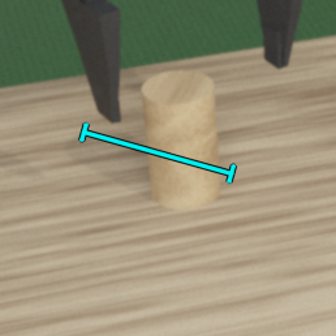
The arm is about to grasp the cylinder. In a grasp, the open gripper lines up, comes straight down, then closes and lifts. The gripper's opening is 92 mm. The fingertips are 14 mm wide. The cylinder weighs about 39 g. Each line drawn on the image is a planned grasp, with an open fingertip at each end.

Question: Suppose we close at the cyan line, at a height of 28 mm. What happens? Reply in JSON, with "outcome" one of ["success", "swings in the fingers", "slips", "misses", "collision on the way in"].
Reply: {"outcome": "success"}
